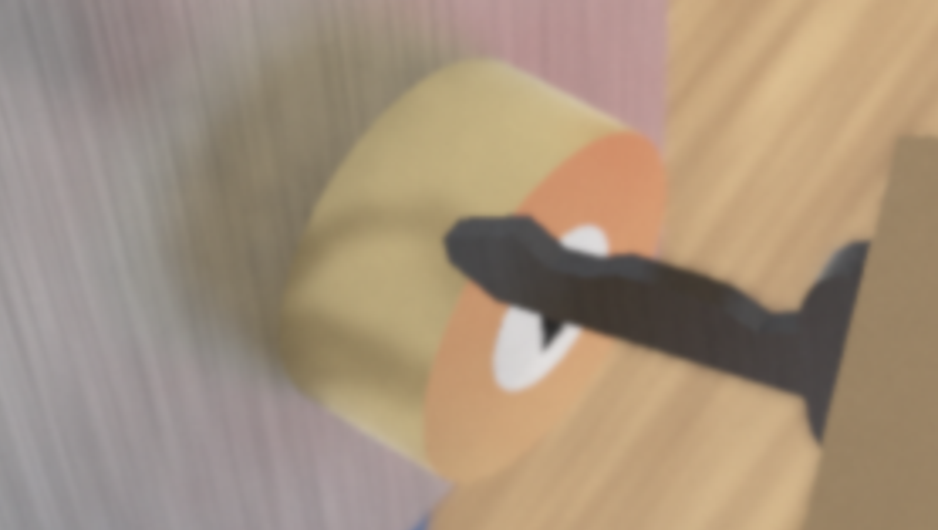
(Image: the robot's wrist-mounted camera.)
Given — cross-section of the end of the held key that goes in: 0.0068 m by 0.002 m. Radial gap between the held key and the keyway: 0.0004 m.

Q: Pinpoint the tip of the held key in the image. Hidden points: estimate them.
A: [453, 239]
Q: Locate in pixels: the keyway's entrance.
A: [551, 308]
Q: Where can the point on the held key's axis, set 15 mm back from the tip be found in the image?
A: [671, 307]
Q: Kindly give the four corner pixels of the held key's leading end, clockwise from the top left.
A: [459, 217], [464, 240], [447, 262], [442, 238]
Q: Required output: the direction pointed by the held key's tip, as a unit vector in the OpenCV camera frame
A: [-0.93, -0.26, 0.28]
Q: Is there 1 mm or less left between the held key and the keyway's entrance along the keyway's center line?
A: Yes
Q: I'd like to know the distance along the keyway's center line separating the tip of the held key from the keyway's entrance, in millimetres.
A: 0.4
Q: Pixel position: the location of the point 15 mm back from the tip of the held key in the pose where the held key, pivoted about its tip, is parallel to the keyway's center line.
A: [654, 351]
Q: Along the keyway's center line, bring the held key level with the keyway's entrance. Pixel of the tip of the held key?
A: [448, 236]
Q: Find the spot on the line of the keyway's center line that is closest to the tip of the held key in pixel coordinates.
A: [556, 311]
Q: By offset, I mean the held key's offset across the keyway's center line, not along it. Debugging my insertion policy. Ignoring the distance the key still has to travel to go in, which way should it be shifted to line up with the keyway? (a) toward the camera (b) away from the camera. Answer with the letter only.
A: b
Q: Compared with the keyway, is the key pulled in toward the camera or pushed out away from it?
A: Pulled in
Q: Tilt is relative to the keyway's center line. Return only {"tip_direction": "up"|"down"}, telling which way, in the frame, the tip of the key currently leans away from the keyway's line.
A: {"tip_direction": "down"}
